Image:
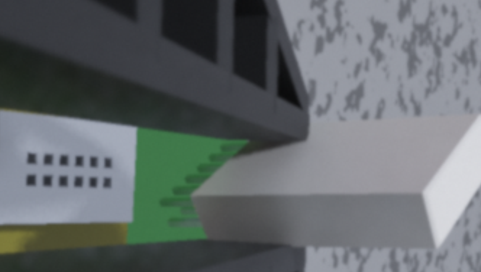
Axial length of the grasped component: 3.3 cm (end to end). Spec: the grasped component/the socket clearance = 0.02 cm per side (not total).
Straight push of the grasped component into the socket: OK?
No. Tilt the grasped component's rear end 5 degrees toward the bottom of the picture, pivoting on its tip. Turn it 31 degrees clockwise, as seen from its rear end. Then guide it straight in.
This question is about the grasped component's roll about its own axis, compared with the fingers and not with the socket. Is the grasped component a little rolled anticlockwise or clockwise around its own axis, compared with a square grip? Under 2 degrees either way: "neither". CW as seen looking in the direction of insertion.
anticlockwise
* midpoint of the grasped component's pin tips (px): (197, 183)
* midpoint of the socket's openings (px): (71, 171)
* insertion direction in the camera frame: [-0.89, -0.11, 0.44]
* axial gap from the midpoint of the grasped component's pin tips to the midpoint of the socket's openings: 18.9 mm
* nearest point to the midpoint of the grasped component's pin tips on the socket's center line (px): (196, 181)
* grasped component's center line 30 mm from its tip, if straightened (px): (438, 204)
